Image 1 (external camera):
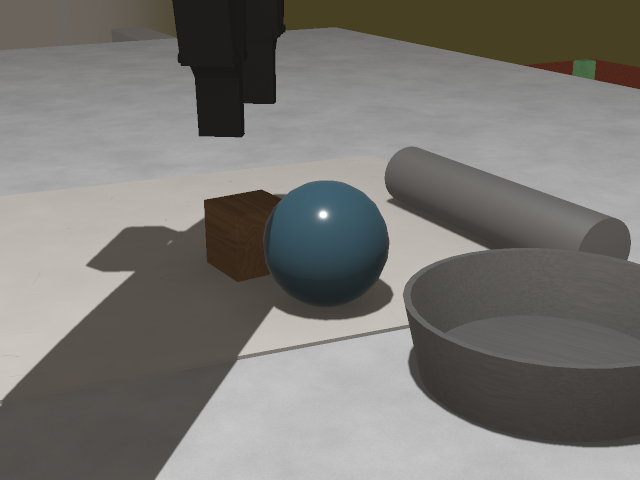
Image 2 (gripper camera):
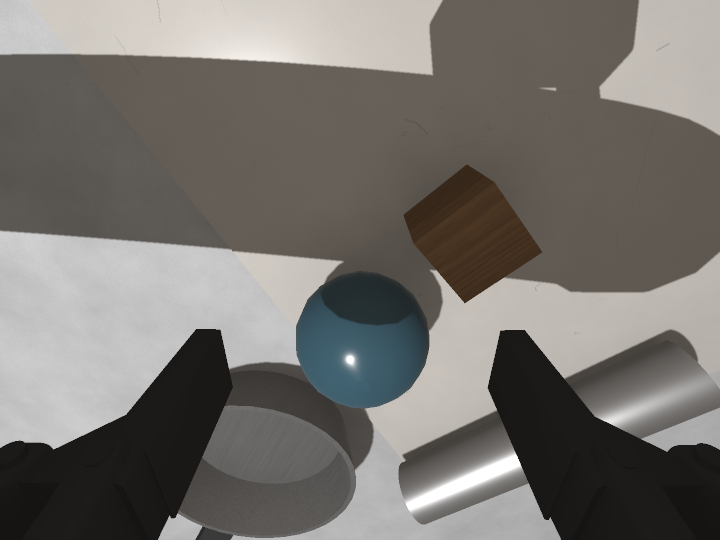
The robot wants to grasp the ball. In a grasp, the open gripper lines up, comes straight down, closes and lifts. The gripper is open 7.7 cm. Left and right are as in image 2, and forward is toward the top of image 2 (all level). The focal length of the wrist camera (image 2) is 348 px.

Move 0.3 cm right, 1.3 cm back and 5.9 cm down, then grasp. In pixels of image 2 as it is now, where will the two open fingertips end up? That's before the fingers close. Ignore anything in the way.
(282, 293) and (450, 294)

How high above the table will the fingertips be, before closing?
4.4 cm

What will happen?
It slips out as the fingers close.

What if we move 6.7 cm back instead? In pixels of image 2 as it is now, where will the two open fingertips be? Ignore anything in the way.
(257, 498) and (462, 499)

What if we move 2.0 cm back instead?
(238, 409) and (482, 410)

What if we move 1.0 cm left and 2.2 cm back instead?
(206, 412) and (448, 413)

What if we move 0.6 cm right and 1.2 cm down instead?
(259, 334) and (500, 334)
